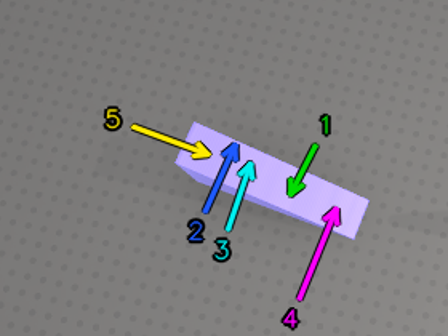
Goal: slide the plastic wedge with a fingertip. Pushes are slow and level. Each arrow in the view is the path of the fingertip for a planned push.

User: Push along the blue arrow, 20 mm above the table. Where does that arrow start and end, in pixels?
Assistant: From [205, 211] to [235, 145]

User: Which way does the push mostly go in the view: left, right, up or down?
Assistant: up

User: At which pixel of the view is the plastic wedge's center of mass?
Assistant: [255, 177]

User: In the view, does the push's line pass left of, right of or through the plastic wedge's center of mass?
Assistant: Left of it

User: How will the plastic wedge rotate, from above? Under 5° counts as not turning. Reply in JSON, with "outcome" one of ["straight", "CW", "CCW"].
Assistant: {"outcome": "CW"}
